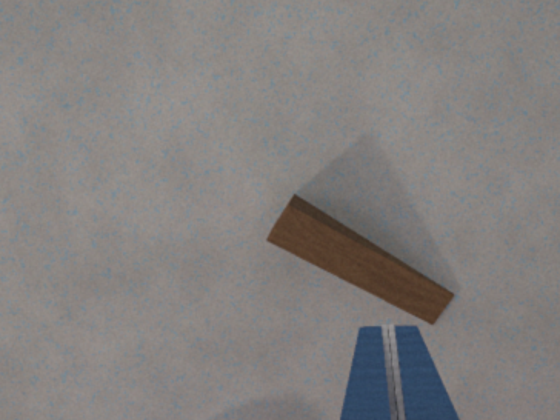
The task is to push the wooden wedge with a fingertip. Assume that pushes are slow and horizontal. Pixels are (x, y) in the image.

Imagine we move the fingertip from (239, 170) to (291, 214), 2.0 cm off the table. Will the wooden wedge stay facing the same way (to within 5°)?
Yes
